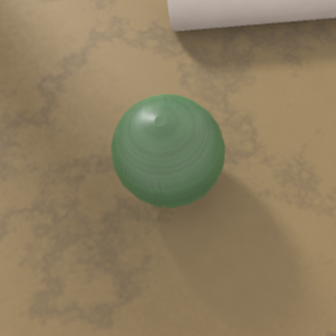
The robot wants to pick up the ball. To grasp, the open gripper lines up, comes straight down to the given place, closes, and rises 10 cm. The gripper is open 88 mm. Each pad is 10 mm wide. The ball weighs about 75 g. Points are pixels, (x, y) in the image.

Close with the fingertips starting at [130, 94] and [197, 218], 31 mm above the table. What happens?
It's held firmly, and lifts cleanly.
